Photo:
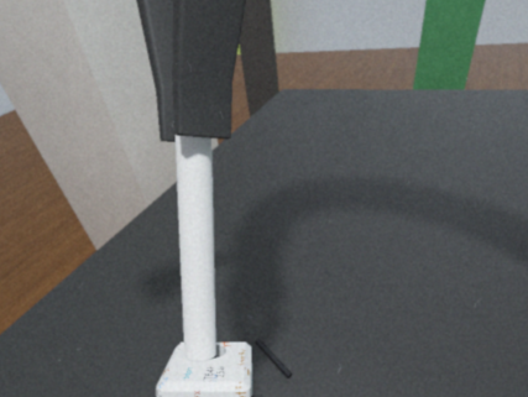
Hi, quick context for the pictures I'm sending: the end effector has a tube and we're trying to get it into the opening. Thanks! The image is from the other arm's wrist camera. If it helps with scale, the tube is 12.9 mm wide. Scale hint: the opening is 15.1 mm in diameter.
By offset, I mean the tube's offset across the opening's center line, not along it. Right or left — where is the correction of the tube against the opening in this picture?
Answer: Right
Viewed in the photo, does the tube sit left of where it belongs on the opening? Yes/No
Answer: Yes
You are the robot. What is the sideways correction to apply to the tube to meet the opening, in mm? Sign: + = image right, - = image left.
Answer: +4 mm
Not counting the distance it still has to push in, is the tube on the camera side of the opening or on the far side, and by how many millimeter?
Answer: On the camera side, 3 mm.
